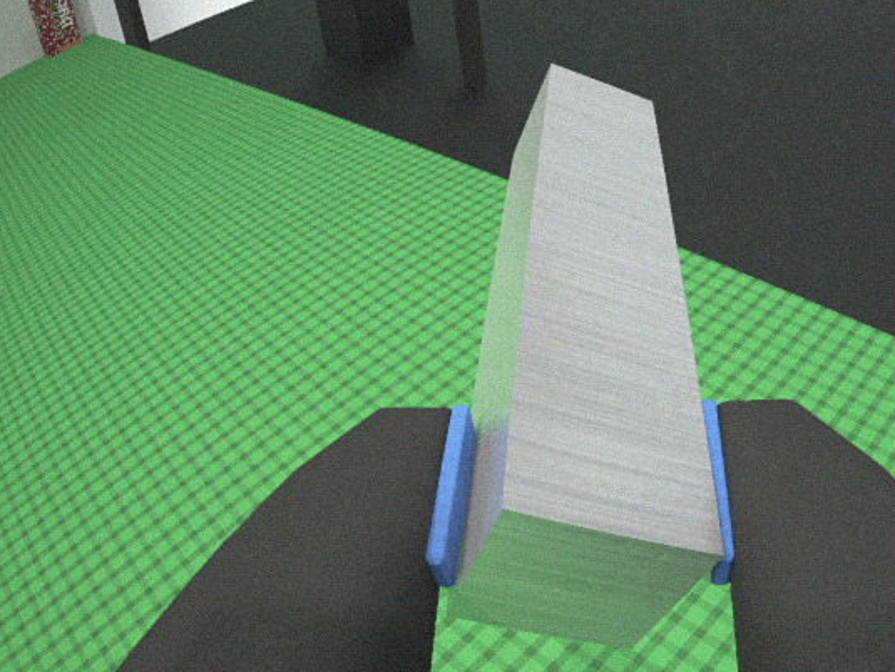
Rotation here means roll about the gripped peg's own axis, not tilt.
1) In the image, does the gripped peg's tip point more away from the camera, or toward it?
Away
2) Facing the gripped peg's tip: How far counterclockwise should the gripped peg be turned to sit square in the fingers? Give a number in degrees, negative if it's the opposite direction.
-25
